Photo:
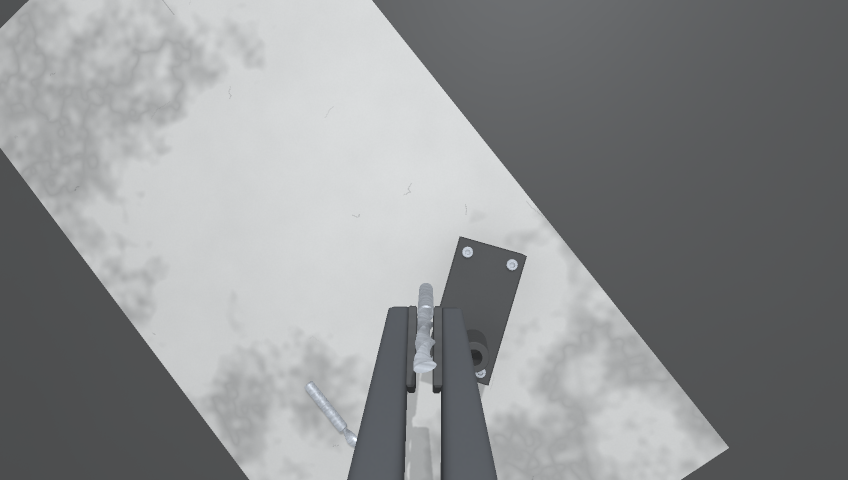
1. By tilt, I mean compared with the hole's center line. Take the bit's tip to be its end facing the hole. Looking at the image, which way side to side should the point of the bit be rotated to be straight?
Right

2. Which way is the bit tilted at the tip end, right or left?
Left

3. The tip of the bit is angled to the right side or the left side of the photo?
It is angled to the left side.

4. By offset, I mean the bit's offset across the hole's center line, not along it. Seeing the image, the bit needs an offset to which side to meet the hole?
The right

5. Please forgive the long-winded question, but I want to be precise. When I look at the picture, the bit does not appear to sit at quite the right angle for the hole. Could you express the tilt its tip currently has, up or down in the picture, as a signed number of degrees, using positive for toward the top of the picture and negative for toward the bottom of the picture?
+6°

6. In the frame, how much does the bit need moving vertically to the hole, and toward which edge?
30 mm, toward the bottom edge

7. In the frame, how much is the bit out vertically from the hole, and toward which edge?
30 mm, toward the top edge

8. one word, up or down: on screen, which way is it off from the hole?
up
